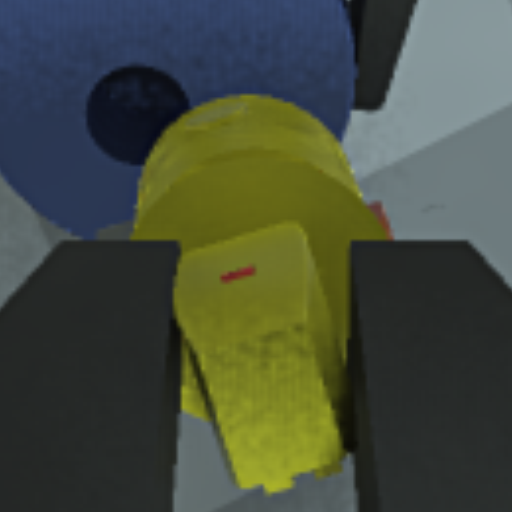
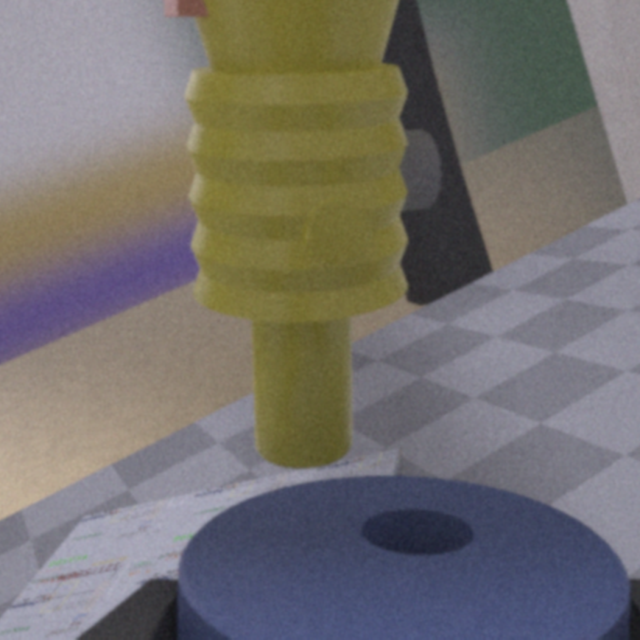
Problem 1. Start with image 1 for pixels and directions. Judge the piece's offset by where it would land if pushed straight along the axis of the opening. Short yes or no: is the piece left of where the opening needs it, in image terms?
No
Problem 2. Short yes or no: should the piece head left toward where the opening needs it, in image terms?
Yes
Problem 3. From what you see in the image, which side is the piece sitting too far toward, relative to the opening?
The right
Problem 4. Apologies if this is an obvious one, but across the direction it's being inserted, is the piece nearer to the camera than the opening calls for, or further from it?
further
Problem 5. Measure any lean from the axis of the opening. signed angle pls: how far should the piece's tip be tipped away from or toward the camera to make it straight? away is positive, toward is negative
-10°
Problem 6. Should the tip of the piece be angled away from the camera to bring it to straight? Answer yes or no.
no
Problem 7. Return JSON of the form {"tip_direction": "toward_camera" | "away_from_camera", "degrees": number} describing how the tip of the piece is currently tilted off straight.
{"tip_direction": "away_from_camera", "degrees": 10}
